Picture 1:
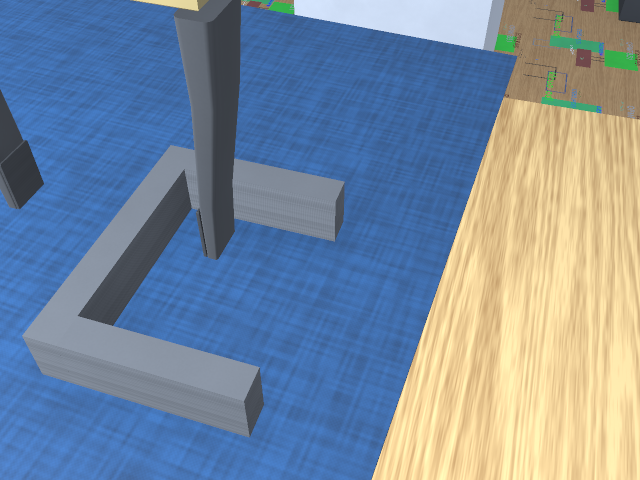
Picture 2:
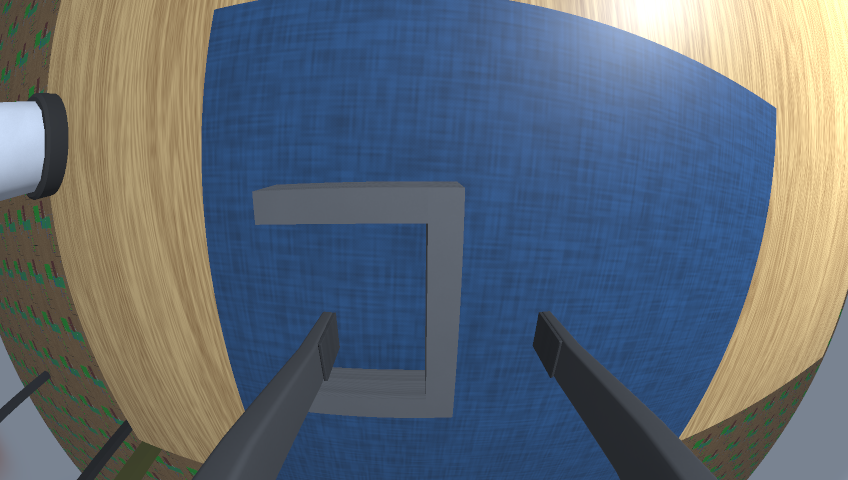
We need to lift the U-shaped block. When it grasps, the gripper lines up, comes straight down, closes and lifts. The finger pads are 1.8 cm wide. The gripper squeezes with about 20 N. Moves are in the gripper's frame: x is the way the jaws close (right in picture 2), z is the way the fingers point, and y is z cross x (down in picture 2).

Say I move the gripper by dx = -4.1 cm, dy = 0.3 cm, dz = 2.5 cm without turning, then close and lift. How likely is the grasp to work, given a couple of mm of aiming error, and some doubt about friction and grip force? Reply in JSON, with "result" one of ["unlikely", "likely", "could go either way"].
{"result": "unlikely"}
